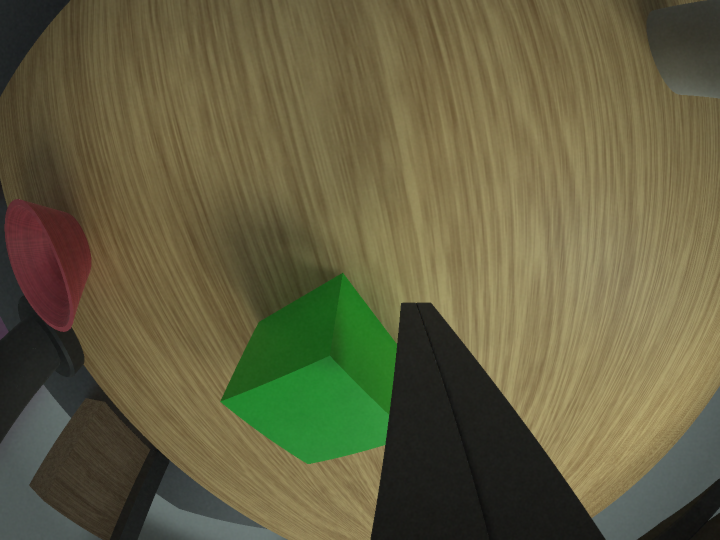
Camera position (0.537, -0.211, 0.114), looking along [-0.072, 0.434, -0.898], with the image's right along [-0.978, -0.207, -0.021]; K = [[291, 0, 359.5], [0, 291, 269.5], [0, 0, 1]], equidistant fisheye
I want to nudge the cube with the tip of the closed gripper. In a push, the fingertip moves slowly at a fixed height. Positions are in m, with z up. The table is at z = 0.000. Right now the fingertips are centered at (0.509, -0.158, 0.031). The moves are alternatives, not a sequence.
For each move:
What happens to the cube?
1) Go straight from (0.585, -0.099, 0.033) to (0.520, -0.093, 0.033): It slides, and turns counterclockwise by about 30° (seen from above).
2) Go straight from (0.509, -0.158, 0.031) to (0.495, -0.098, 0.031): It slides, and turns clockwise by about 20° (seen from above).
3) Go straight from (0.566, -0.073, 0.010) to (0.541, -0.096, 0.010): It slides, and turns counterclockwise by about 10° (seen from above).
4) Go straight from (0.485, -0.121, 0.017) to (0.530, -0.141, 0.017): It slides, and turns counterclockwise by about 35° (seen from above).
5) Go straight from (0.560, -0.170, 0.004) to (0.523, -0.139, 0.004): It slides, and turns clockwise by about 35° (seen from above).
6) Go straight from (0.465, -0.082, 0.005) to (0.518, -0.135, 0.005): It slides, and turns counterclockwise by about 50° (seen from above).
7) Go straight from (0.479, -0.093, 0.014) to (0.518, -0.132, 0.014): It slides, and turns counterclockwise by about 45° (seen from above).
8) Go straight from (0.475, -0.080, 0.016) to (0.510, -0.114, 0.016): It slides, and turns counterclockwise by about 20° (seen from above).
